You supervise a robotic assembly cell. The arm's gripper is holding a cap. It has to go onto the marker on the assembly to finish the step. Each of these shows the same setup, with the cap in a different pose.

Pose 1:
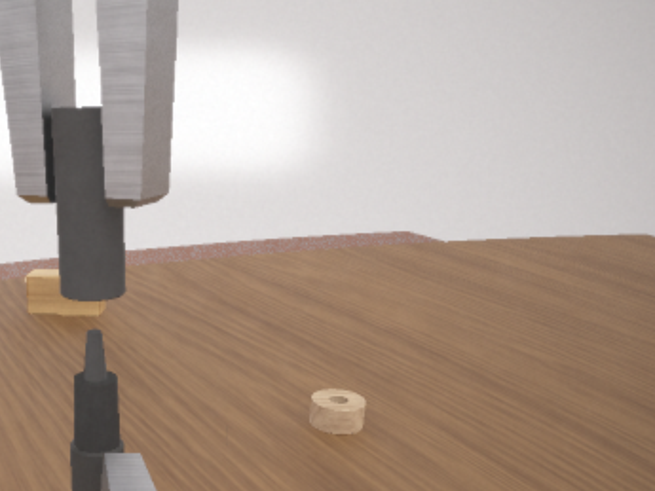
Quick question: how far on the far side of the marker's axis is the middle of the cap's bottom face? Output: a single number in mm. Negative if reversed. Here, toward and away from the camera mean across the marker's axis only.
0.0
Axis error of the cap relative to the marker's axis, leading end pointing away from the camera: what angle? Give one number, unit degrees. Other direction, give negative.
0
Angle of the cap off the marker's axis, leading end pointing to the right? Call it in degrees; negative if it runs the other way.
0
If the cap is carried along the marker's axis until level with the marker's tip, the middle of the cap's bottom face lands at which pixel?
(94, 331)

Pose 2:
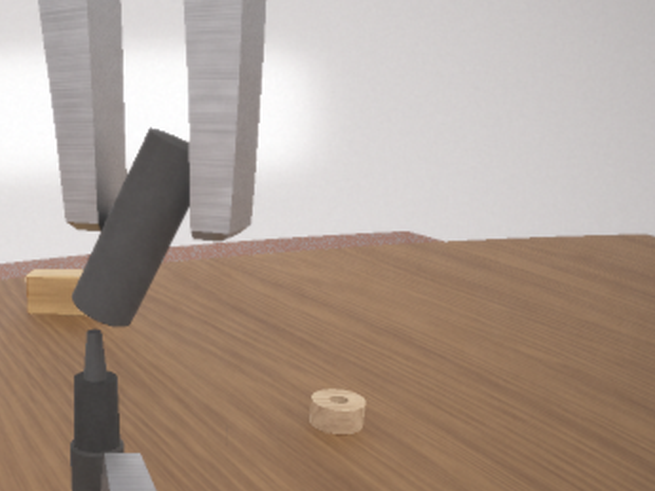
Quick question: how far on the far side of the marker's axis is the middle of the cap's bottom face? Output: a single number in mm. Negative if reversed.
-0.7
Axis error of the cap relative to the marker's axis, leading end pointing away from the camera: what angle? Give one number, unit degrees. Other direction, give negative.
9
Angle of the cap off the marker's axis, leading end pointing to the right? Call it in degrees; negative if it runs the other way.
-25
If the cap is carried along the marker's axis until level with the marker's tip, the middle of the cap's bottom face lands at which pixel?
(101, 332)

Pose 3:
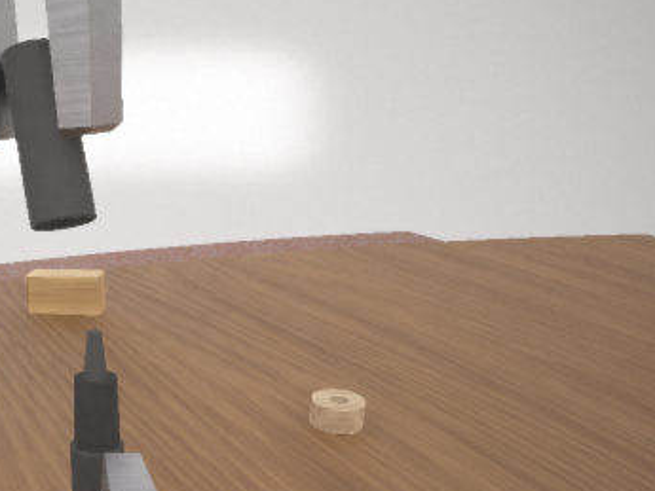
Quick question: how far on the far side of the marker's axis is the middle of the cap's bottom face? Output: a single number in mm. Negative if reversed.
-0.3
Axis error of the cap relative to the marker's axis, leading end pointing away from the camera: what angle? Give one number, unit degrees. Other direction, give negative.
-19
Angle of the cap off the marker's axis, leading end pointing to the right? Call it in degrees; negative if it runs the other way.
7
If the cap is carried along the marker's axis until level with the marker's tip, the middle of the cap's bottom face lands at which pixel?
(68, 332)

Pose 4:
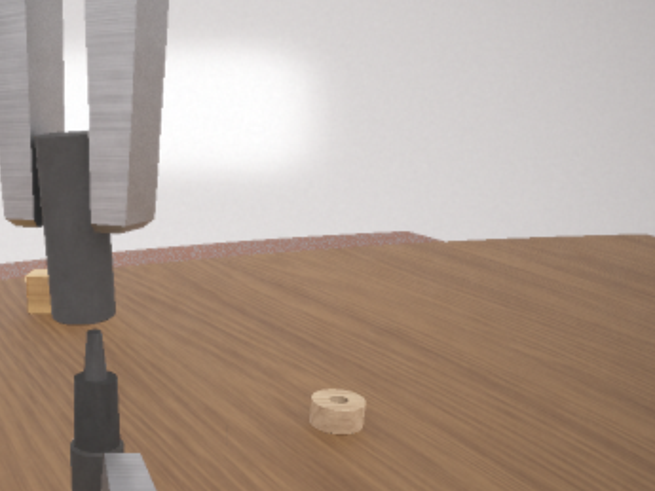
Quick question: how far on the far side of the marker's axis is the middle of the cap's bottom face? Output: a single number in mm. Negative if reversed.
1.7
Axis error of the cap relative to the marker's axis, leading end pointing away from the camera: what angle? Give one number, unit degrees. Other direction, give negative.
2
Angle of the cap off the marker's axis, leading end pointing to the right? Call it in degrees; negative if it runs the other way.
2
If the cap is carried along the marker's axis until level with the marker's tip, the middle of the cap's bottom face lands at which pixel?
(84, 329)

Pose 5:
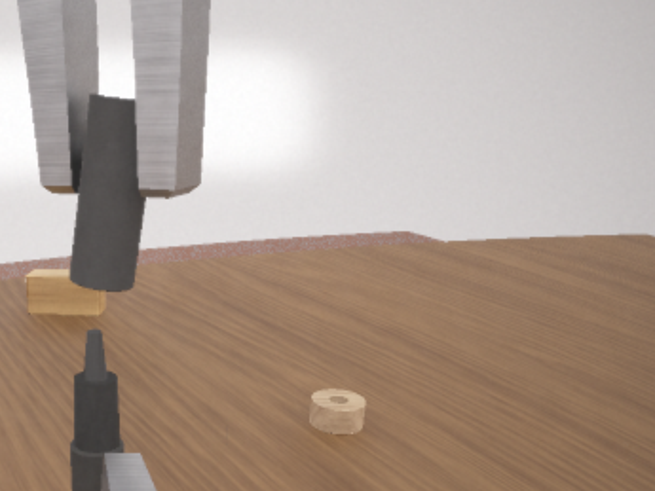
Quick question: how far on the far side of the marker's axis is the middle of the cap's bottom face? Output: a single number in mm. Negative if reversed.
0.8
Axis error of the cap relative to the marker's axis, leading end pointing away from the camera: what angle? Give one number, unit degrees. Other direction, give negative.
1
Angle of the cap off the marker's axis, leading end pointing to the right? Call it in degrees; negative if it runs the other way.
-9
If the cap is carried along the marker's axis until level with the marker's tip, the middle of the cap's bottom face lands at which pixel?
(102, 329)

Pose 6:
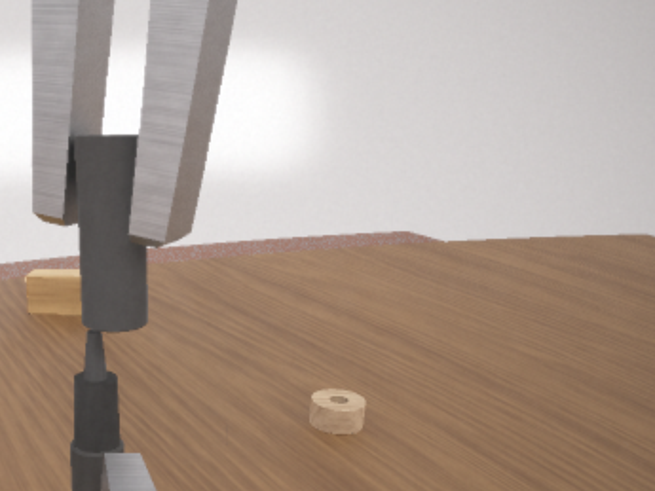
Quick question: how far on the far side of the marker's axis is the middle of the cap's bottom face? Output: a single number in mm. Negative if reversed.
-2.2
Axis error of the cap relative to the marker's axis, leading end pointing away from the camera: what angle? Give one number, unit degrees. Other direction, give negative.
0
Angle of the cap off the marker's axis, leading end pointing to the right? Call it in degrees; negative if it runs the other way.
0
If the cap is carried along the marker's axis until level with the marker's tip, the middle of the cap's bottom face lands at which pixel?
(115, 334)
